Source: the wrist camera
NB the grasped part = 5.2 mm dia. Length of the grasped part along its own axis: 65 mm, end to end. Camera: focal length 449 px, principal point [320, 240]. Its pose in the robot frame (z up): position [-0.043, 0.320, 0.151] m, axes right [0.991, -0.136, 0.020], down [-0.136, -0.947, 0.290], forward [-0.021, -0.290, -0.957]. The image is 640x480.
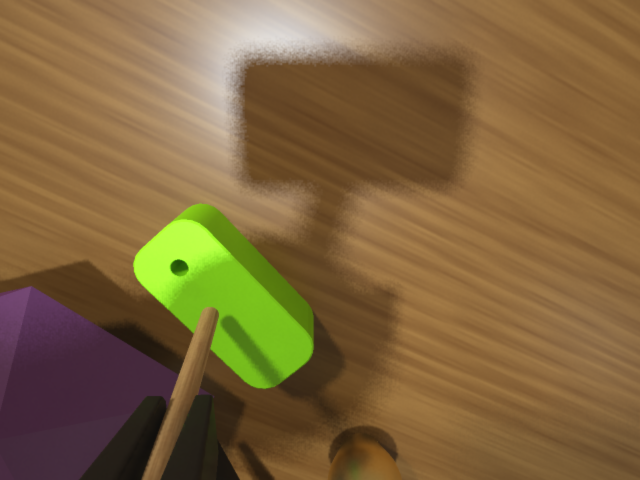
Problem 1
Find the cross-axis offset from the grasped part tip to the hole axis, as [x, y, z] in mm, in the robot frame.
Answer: [-8.3, 13.3, 0.0]

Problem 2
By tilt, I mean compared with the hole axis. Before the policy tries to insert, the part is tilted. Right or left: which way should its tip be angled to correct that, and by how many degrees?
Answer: Right, 4 degrees

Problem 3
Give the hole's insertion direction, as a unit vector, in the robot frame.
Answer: [0.00, 0.00, -1.00]

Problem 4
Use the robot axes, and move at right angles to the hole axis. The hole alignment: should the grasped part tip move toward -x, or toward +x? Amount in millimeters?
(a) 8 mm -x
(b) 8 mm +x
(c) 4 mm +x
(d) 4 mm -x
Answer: a

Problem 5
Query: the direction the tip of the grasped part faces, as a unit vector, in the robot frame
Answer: [-0.08, 0.00, -1.00]

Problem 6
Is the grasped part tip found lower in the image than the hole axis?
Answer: yes
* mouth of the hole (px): [179, 268]
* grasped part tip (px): [210, 314]
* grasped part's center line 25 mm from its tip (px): [195, 360]
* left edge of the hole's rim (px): [170, 268]
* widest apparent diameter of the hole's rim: 18 px
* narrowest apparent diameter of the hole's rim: 16 px
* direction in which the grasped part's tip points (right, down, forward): [-0.10, -0.28, 0.96]
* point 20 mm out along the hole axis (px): [157, 295]
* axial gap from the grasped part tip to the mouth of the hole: 7 mm
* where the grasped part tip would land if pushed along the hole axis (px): [215, 304]
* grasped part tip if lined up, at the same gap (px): [172, 277]
